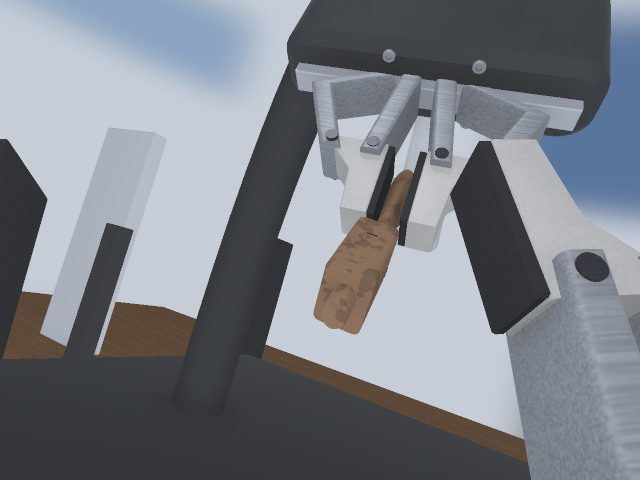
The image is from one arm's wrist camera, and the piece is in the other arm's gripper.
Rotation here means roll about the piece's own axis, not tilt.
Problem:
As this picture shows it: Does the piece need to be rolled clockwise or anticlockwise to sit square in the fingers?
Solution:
Anticlockwise

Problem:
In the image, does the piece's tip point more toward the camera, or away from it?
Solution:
Toward

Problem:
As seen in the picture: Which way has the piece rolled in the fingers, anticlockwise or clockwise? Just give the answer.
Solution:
Clockwise

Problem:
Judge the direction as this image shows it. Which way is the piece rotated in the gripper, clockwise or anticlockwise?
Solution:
Clockwise

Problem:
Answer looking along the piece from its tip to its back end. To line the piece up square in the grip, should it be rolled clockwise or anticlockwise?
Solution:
Anticlockwise
